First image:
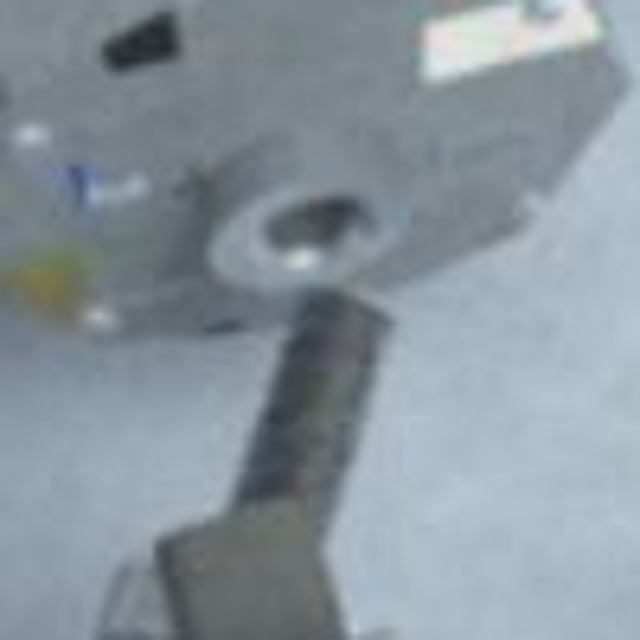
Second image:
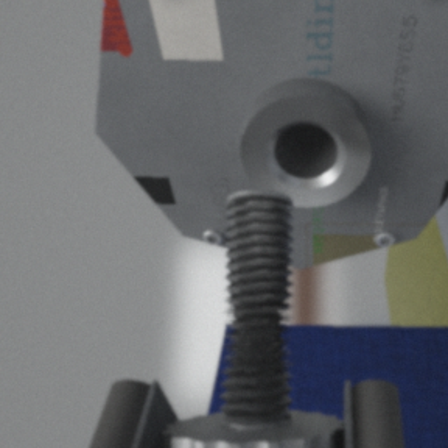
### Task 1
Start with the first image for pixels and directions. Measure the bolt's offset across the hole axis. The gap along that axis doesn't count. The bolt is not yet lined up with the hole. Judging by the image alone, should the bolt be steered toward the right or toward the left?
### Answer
Toward the left
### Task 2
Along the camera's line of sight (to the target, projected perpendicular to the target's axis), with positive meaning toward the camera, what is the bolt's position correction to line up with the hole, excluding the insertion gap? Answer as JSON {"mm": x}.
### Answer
{"mm": -9.9}
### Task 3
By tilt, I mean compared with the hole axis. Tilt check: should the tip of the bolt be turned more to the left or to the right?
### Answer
left
